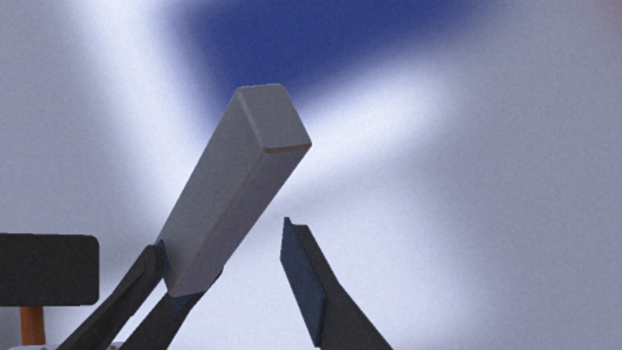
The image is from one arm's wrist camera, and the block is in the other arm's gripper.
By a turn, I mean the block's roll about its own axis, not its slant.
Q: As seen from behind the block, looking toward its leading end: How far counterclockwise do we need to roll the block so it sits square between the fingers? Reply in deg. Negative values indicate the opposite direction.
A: +8
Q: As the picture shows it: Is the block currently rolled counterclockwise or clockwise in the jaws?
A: counterclockwise
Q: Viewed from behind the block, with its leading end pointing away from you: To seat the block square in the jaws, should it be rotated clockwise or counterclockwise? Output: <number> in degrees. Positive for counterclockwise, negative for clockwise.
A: +8
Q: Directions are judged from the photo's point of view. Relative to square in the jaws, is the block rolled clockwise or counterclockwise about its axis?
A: counterclockwise
